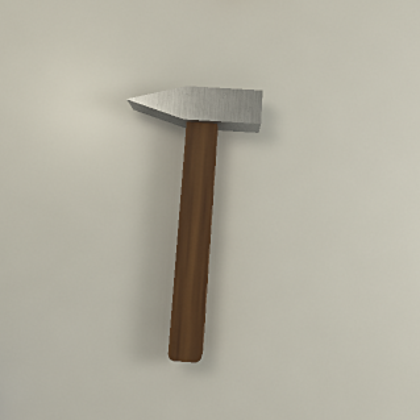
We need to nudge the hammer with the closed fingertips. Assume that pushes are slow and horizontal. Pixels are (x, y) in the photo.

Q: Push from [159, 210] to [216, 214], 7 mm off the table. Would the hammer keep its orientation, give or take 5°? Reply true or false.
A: false
